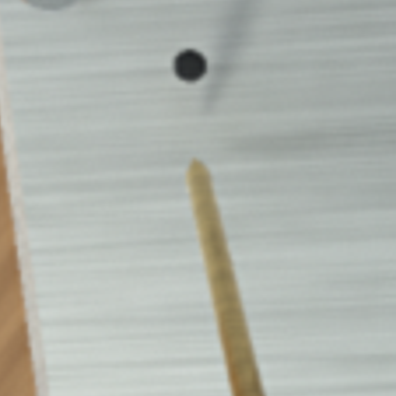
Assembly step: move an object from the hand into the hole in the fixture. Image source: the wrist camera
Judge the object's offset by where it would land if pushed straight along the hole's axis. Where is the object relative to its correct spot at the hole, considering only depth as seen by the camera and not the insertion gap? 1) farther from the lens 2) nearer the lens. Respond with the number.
1

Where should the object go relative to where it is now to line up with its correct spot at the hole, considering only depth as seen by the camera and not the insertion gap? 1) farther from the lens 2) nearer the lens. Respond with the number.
2

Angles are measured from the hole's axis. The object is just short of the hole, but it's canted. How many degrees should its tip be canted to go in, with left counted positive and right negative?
-10°
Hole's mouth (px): [190, 65]
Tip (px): [194, 159]
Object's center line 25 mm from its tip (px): [239, 357]
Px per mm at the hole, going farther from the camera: 13.0
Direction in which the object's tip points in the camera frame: [-0.14, -0.31, 0.94]
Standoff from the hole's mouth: 2 mm
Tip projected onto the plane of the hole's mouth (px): [195, 150]
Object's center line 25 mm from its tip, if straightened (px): [164, 342]
